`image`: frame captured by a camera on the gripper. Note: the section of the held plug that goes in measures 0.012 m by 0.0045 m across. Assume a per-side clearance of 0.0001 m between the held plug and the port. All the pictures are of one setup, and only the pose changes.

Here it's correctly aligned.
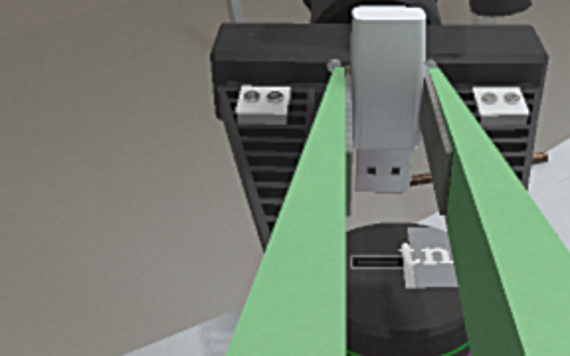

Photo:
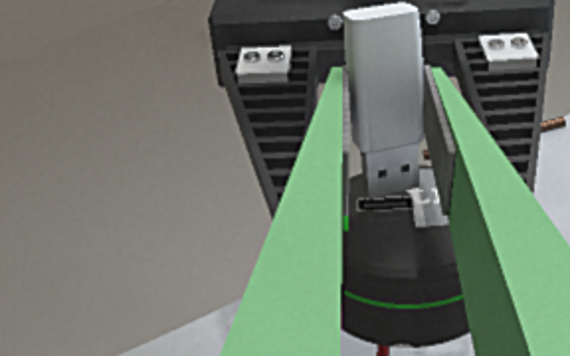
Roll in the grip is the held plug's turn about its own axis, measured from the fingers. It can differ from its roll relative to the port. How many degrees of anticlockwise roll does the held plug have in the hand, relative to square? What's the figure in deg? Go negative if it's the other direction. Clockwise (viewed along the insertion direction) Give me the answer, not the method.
17
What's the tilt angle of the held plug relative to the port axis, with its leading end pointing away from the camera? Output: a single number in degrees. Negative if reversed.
-3
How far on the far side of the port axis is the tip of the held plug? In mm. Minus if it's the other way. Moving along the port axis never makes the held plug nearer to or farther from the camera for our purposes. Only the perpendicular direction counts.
-0.5
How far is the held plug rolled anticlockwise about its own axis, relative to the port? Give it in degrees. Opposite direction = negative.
17
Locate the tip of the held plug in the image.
(391,189)

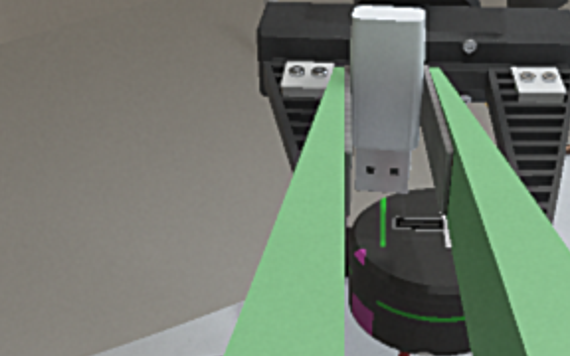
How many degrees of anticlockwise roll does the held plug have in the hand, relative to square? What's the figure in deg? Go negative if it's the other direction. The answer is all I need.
-8
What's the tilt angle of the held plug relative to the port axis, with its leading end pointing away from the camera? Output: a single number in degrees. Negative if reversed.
0
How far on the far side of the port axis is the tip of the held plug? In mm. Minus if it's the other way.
-9.7
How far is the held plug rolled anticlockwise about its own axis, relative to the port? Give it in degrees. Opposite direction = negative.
-5
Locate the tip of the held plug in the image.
(382,187)
